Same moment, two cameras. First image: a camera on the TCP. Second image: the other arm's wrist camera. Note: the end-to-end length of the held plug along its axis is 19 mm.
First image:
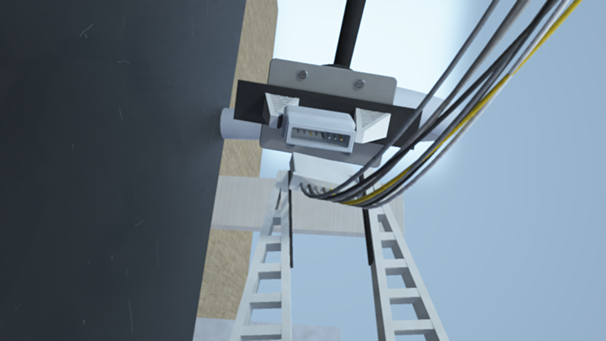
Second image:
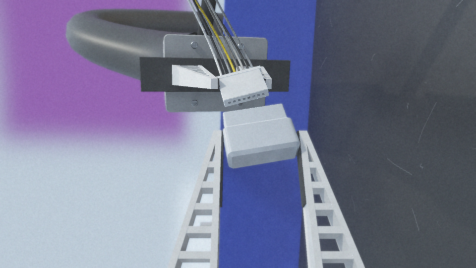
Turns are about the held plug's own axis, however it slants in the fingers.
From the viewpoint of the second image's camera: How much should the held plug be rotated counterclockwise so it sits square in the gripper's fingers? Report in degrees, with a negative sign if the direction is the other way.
-16.5
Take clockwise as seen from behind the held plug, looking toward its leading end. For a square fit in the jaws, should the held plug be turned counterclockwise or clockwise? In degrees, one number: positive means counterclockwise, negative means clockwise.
16.5
